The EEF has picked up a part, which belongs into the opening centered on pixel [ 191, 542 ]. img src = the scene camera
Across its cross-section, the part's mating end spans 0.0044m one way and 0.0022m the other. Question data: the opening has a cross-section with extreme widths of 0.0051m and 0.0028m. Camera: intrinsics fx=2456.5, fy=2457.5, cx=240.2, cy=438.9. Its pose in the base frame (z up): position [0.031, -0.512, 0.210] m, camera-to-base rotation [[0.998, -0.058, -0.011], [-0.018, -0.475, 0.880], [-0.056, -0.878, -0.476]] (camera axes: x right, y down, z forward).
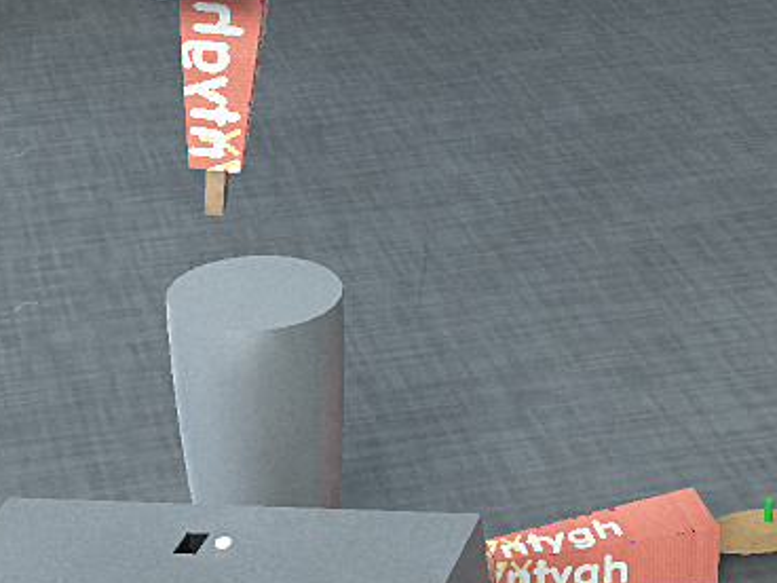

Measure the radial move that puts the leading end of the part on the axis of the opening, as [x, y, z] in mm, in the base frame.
[-10.3, 3.2, -1.1]
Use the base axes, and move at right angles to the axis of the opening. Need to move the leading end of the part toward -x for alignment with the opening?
yes
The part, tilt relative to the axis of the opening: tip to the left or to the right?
left
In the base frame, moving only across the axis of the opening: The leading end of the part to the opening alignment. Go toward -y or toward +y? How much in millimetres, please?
+y, 3 mm
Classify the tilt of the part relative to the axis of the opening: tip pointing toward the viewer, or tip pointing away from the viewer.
away
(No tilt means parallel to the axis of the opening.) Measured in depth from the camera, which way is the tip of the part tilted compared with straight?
Away from the camera
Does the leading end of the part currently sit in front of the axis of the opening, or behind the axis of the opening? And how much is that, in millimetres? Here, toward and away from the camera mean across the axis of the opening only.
in front, 4 mm
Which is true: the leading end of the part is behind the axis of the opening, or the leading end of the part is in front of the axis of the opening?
in front
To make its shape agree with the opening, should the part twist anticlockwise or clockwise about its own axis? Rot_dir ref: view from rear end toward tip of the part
clockwise
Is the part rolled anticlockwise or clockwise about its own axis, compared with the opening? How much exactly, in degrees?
anticlockwise, 13°
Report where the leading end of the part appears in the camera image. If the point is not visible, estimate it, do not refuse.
(215, 208)
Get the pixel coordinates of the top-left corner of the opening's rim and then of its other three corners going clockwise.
(188, 532), (208, 533), (194, 553), (174, 552)
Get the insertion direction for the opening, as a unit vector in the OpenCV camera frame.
[0.15, 0.88, 0.44]
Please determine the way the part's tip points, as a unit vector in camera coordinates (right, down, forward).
[-0.05, 0.86, 0.51]
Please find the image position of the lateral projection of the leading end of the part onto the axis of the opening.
(130, 211)
